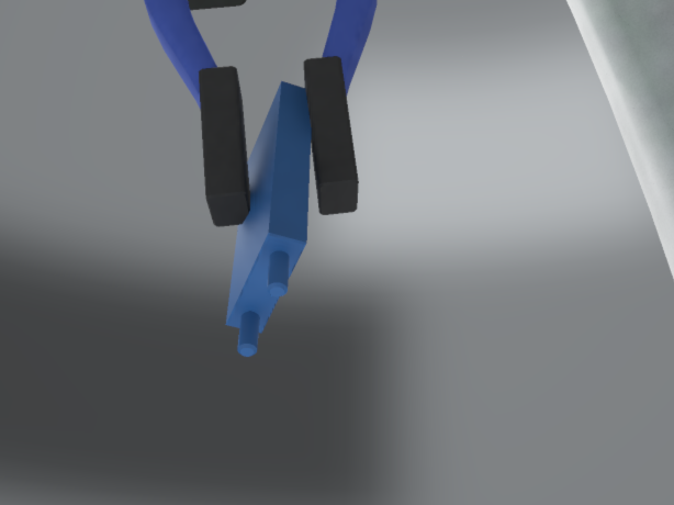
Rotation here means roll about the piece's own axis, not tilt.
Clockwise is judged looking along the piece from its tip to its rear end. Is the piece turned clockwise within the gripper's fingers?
Yes
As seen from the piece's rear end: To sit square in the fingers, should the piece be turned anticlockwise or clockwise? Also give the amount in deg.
23 degrees clockwise
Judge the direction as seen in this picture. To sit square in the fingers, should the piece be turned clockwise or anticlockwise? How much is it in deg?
23 degrees anticlockwise
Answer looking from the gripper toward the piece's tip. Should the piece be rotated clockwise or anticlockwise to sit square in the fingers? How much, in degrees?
23 degrees clockwise
